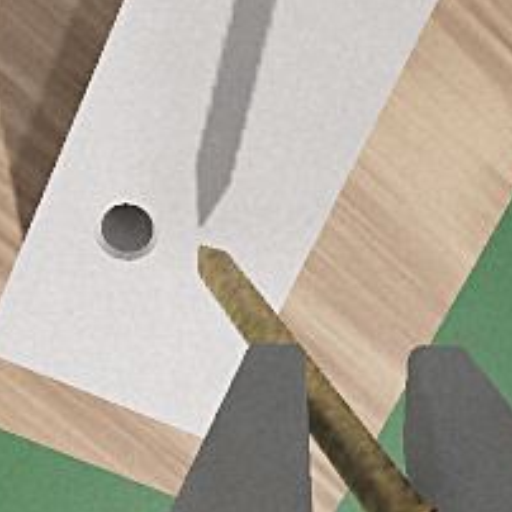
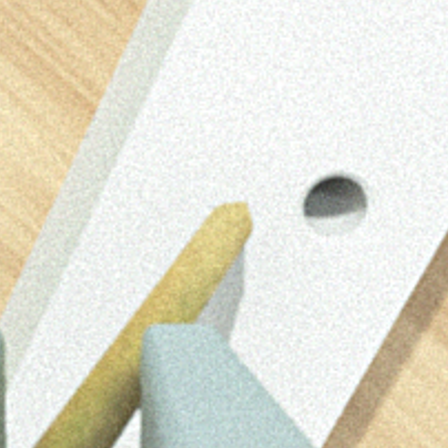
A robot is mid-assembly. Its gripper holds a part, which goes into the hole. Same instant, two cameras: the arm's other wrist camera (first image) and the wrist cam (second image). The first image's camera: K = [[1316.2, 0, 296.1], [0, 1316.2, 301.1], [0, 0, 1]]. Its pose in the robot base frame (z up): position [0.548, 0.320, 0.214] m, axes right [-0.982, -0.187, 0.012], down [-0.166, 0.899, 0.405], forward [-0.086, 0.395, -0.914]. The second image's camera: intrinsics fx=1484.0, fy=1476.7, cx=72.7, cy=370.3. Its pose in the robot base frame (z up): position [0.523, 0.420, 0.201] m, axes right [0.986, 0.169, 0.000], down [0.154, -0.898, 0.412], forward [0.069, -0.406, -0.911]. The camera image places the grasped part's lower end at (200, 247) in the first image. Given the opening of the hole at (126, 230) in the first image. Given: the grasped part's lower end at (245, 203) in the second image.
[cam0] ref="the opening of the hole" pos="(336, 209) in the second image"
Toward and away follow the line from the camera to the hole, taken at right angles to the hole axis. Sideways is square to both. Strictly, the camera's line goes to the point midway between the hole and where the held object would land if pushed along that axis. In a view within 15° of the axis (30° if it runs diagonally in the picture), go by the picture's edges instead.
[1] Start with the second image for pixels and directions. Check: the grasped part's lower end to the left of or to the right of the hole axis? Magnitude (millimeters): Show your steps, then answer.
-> Tip at (245, 203), hole at (336, 209)
Gap along the axis ≈ 2.1 mm
Pushed straight in, it lands at (242, 196)
Its miss has a component of 80.9 px to the left
Scale that way ≈ 10.37 px/mm
Offset = 80.9 / 10.37 = 7.8 mm
=> Left, 7.8 mm
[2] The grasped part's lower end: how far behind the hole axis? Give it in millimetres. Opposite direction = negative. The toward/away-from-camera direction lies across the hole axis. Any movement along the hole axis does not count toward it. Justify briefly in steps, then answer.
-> The second image: tip at (245, 203), hole at (336, 209)
The first image: tip at (200, 247), hole at (126, 230)
Let g be the gap along the axis, d the offset away from the second image's camera, and s the offset to the right in the second image
s ≈ -7.8 mm
In the second image it looks -4.6 mm out along the axis: 0.35 g + 0.93 d + 0.07 s = -4.6
In the first image it looks -0.6 mm out along the axis: 0.37 g - 0.68 d + 0.63 s = -0.6
Solving: g = 2.2 mm, d = -5.2 mm
=> -5.2
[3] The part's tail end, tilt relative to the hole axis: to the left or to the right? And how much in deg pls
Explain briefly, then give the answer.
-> Tip at (245, 203)
50 mm back along its center line: (89, 425)
If it were straight, that would be at (325, 437)
The difference has a component of 211.5 px to the left
At about 14.97 px/mm, that's 211.5 / 14.97 = 14.1 mm
Its tail end leans asin(14.1 / 50) = 16° that way, so its tip points to the right
=> Left, 16°
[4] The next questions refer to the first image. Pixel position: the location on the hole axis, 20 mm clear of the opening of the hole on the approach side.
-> (107, 295)
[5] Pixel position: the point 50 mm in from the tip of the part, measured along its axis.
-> (345, 441)
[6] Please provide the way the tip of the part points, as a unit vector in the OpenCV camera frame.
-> [-0.32, -0.38, 0.87]
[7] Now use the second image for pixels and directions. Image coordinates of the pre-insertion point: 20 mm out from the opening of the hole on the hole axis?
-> (374, 282)
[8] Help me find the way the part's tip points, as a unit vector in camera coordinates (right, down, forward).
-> [0.31, -0.40, 0.86]
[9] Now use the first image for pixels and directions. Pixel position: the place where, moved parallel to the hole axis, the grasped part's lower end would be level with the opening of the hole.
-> (201, 241)
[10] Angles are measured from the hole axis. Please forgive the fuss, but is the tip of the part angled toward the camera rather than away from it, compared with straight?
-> No
